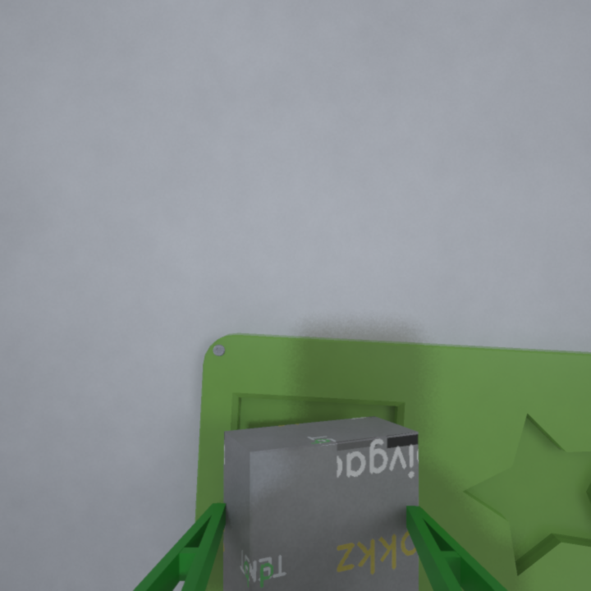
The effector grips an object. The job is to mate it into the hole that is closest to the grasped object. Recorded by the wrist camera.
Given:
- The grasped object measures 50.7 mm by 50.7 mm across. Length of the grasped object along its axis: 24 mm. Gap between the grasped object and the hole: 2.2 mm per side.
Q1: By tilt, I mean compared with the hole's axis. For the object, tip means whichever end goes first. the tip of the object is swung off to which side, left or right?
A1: left
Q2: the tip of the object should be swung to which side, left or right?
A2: right
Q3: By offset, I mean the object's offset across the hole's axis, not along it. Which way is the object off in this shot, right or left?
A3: It's off to the left.
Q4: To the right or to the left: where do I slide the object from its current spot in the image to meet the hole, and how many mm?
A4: To the right, 3.7 mm
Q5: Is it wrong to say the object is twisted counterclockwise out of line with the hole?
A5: No
